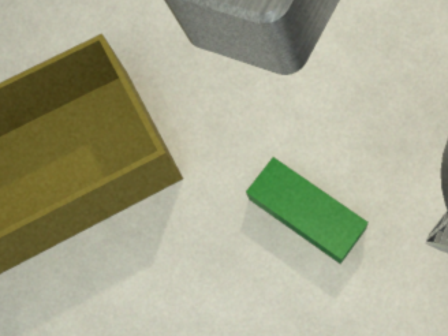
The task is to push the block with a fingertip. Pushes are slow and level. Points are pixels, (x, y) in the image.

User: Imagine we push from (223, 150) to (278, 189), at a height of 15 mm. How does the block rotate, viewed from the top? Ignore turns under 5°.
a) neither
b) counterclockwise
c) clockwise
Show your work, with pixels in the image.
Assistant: In the image, it goes mostly right.
The center of mass is at (306, 210).
The push's line passes through the center of mass.
Pushing right, through the center of mass, slides it with almost no turn.
Answer: a
